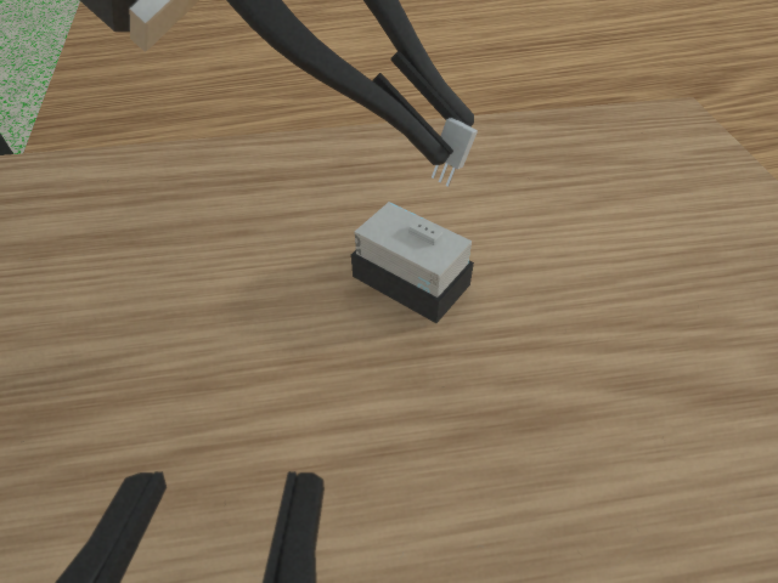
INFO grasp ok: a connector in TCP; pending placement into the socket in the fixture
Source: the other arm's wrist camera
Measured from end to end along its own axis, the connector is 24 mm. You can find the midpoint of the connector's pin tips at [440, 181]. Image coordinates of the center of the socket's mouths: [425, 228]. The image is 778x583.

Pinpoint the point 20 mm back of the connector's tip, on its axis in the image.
[458, 134]
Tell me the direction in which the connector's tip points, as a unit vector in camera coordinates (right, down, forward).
[-0.29, 0.76, 0.58]
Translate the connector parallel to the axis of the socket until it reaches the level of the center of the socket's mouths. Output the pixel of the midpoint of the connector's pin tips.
[435, 233]
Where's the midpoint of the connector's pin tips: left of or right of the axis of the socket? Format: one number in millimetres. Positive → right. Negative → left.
4.5
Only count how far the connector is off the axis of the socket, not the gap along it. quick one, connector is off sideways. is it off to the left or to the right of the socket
to the right
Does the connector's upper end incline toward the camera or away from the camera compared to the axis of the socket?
away
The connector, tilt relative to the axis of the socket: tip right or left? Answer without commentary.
left
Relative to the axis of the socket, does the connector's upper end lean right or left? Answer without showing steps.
right
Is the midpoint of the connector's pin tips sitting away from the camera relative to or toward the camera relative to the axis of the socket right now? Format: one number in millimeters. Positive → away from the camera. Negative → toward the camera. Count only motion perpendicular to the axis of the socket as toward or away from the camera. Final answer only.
-2.9
